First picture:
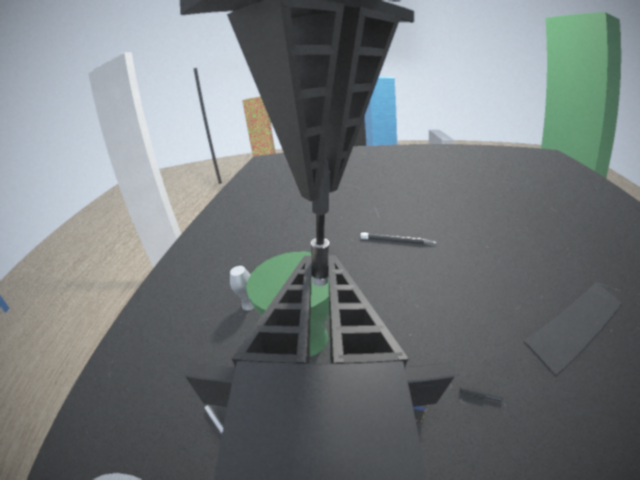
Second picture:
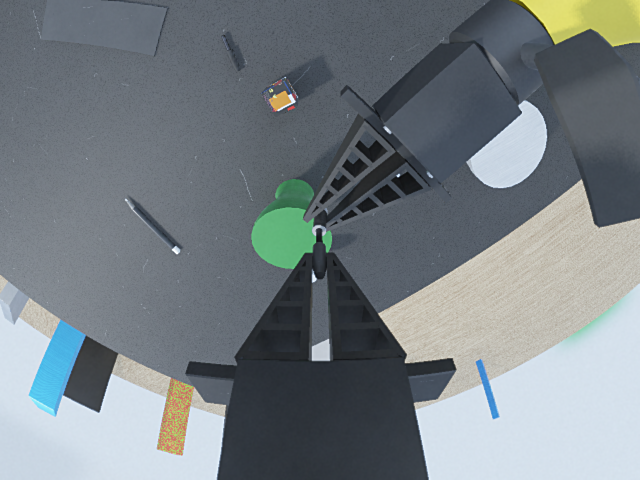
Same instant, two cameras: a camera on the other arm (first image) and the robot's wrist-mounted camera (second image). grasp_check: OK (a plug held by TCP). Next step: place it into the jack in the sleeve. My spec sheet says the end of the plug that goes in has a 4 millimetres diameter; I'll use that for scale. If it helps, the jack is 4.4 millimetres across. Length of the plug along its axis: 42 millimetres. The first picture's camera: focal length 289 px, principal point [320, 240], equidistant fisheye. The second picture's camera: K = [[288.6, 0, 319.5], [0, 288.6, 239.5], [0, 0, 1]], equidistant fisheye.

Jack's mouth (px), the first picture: [319, 242]
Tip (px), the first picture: [320, 242]
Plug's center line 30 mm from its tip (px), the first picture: [320, 185]
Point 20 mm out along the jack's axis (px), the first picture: [319, 204]
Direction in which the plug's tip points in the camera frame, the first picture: [0.00, 0.79, 0.62]
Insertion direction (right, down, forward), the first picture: [0.00, 0.84, 0.54]
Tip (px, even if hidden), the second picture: [319, 230]
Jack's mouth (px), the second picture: [319, 230]
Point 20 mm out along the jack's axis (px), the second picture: [317, 251]
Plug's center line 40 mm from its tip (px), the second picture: [319, 272]
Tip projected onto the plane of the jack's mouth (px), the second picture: [319, 230]
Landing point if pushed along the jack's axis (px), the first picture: [320, 242]
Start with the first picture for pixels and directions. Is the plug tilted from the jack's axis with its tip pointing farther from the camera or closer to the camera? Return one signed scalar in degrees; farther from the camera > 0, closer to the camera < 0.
5.5
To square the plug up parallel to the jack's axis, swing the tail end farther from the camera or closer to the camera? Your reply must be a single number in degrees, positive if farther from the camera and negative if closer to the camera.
5.5
